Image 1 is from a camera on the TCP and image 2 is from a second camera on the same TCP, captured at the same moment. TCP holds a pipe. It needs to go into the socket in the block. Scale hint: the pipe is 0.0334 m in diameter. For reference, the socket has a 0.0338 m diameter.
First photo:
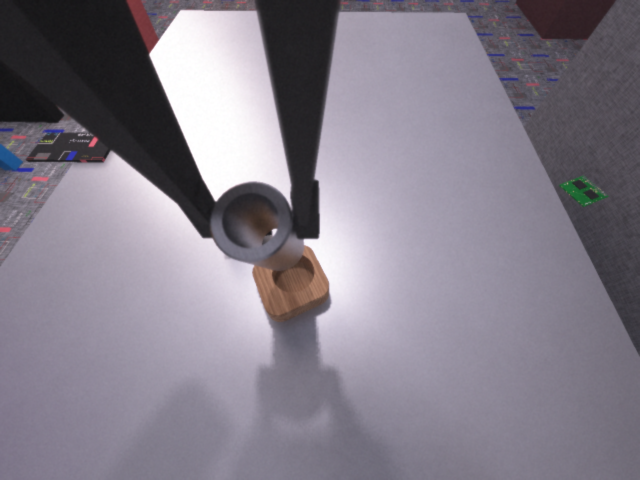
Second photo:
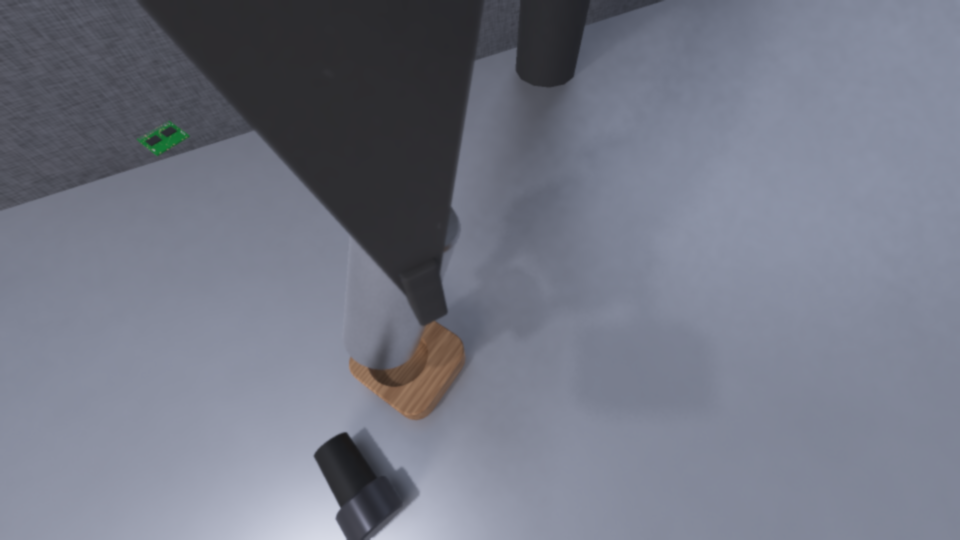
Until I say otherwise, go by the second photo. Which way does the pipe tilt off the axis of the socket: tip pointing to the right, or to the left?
left
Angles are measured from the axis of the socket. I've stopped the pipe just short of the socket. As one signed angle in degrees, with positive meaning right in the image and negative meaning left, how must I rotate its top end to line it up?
-18°
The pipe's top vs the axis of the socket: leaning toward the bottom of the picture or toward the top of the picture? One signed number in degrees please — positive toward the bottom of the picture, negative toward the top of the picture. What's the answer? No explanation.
-11
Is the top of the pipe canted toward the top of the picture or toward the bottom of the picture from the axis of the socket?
up
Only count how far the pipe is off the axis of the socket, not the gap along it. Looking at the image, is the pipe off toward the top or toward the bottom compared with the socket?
It's off toward the bottom of the image.
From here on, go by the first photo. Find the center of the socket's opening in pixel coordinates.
(293, 272)
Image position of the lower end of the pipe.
(279, 245)
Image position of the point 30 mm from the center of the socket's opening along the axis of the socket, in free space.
(289, 255)
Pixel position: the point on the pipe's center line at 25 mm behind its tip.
(272, 239)
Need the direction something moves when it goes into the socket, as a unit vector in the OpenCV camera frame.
[0.01, 0.51, 0.86]
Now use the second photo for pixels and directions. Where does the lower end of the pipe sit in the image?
(382, 334)
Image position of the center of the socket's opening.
(397, 355)
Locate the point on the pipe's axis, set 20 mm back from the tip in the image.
(388, 309)
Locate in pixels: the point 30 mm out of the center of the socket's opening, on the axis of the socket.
(385, 336)
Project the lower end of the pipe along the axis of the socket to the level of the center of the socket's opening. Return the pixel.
(401, 363)
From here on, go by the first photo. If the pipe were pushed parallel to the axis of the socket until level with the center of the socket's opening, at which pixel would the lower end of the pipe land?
(286, 272)
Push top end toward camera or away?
away
